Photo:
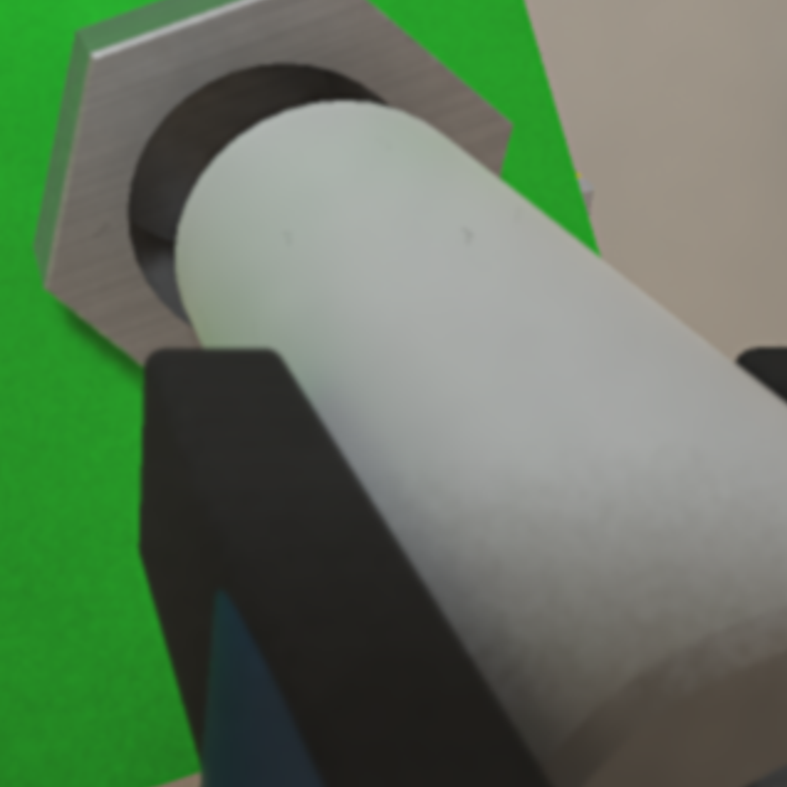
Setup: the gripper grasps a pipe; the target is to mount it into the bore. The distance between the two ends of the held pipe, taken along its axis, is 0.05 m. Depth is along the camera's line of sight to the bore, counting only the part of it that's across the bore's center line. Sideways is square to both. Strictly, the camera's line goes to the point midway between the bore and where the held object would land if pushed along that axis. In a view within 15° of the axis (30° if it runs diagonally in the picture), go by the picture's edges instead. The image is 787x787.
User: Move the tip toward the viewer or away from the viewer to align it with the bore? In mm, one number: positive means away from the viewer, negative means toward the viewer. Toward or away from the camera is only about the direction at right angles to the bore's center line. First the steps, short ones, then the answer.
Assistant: Tip at x=333, y=252, bore at x=277, y=208
Gap along the axis ≈ 6.8 mm
Pushed straight in, it lands at x=304, y=217
Its miss has a component of 23.2 px away from the viewer
Scale that way ≈ 10.32 px/mm
Offset = 23.2 / 10.32 = 2.2 mm
=> -2.2
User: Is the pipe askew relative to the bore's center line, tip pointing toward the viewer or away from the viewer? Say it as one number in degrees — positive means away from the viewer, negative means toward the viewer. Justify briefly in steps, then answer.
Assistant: Tip at x=333, y=252
30 mm back along its center line: x=542, y=517
If it were straight, that would be at x=546, y=498
The difference has a component of 13.9 px away from the viewer
At about 15.99 px/mm, that's 13.9 / 15.99 = 0.9 mm
Its tail end leans asin(0.9 / 30) = 2° that way, so its tip points toward the viewer
=> -2
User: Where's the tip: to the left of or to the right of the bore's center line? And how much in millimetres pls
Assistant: 1.3 mm right
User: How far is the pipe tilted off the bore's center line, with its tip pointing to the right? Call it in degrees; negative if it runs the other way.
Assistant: 2
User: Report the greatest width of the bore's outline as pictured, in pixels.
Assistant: 303
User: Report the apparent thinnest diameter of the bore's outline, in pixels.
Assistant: 281
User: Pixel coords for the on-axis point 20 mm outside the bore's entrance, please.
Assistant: x=373, y=325
